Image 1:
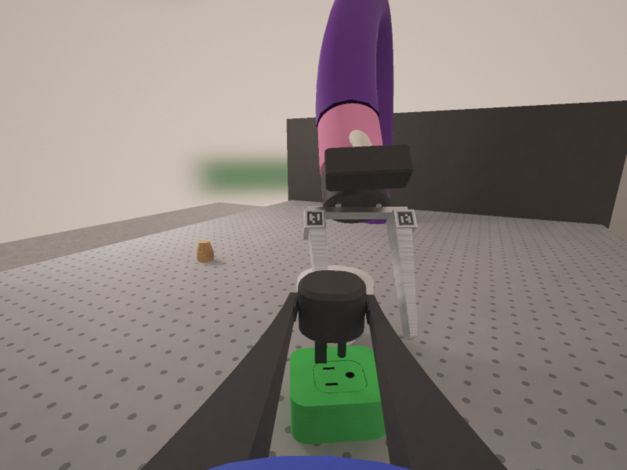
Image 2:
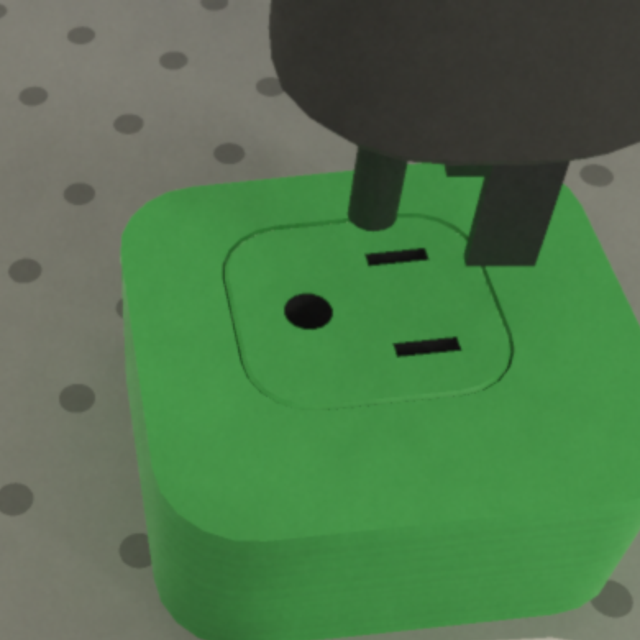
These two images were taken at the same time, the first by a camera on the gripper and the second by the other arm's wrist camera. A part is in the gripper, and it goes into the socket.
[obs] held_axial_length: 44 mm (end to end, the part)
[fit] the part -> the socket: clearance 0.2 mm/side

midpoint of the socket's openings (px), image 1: [339, 375]
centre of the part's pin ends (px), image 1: [330, 355]
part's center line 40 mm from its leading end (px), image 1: [331, 288]
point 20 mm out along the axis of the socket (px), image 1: [340, 343]
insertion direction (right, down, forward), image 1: [0.00, 0.97, 0.26]
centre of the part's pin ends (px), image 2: [432, 218]
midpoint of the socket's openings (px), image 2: [363, 305]
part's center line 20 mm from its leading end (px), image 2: [474, 37]
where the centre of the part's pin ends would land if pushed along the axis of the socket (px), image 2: [410, 304]
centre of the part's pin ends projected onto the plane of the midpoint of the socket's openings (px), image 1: [330, 375]
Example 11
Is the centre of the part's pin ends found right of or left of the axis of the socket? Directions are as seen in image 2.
right
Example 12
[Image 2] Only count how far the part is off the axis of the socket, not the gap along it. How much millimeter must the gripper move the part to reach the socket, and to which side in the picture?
5 mm to the left
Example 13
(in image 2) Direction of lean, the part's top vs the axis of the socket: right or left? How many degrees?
left, 1 deg
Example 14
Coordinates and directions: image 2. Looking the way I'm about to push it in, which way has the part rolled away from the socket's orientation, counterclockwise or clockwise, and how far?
Clockwise, 8°.
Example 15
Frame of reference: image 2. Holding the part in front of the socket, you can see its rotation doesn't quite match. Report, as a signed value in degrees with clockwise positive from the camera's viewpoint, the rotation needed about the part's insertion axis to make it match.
-8 degrees
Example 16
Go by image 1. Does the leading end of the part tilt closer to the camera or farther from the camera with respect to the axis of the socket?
farther
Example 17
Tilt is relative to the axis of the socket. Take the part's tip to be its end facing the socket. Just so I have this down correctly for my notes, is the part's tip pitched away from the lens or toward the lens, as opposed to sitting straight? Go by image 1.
Away
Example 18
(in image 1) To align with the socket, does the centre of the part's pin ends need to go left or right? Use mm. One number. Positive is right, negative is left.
+5
